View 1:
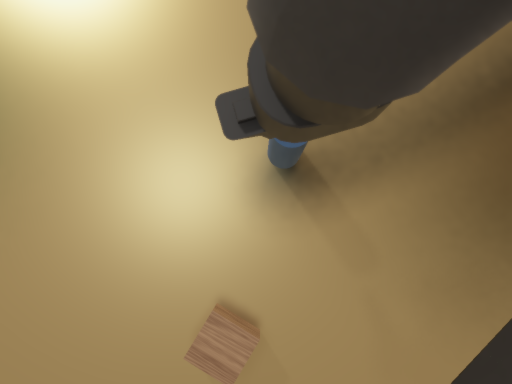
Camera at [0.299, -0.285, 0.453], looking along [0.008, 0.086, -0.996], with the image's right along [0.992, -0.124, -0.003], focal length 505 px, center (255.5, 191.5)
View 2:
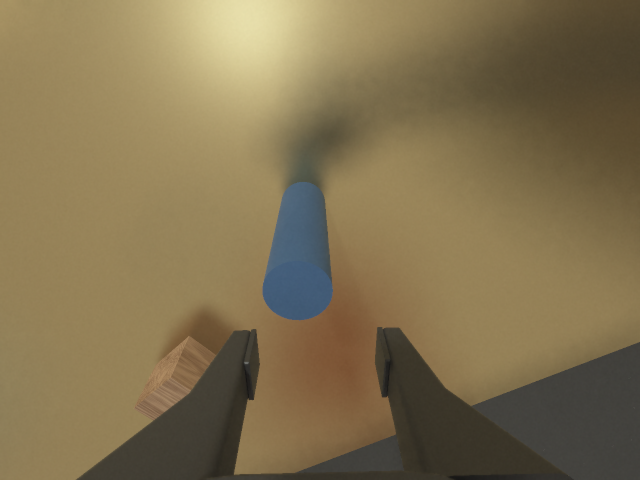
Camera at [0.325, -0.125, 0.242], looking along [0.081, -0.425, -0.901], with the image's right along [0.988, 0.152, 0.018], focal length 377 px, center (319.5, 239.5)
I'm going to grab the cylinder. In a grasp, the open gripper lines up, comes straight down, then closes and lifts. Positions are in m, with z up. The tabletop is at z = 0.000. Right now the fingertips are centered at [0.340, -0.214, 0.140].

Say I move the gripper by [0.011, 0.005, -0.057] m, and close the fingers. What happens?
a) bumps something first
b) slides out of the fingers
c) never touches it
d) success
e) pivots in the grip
a

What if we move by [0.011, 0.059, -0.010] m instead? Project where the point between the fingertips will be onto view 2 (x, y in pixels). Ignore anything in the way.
[378, 179]

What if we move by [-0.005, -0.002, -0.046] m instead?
[305, 279]

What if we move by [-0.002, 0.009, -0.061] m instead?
[314, 245]

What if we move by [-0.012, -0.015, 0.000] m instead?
[277, 373]

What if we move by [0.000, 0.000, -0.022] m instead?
[316, 308]

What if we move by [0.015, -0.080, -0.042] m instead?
[321, 408]

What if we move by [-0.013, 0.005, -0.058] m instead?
[290, 251]
